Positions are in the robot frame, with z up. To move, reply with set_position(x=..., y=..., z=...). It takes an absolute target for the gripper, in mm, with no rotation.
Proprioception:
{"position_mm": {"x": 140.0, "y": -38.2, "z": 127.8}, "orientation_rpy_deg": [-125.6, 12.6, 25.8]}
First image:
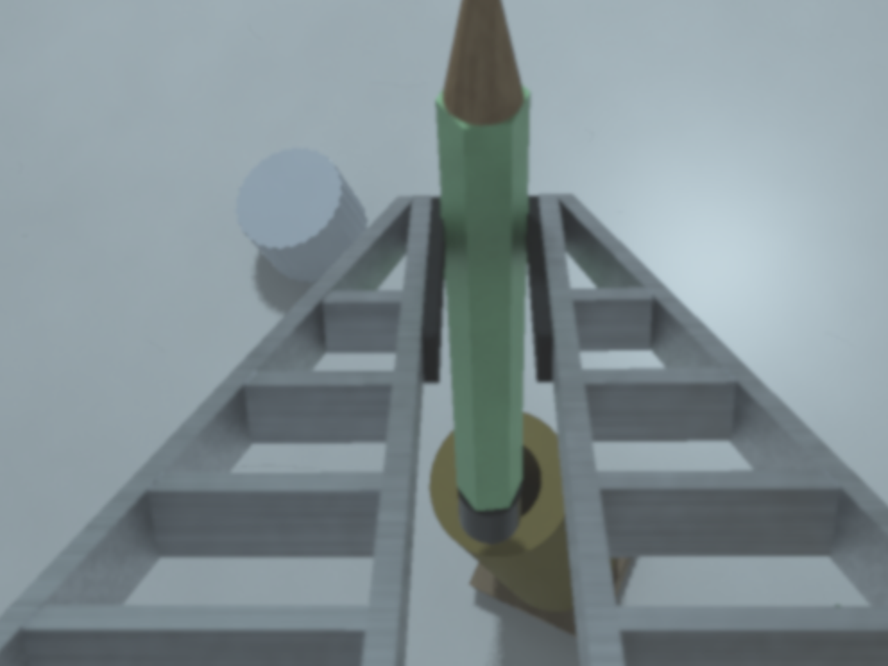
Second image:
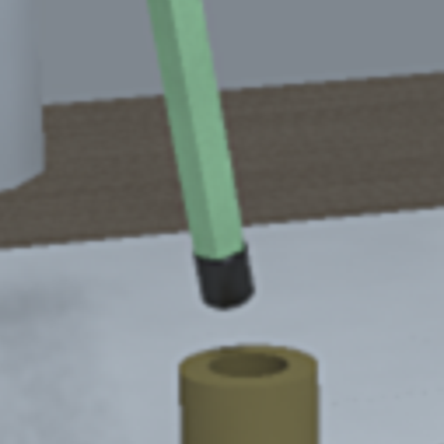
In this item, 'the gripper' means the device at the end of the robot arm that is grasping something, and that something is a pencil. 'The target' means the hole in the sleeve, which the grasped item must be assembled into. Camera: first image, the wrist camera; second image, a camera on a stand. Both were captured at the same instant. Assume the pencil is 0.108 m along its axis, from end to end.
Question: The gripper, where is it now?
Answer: {"x": 140.0, "y": -38.2, "z": 127.8}
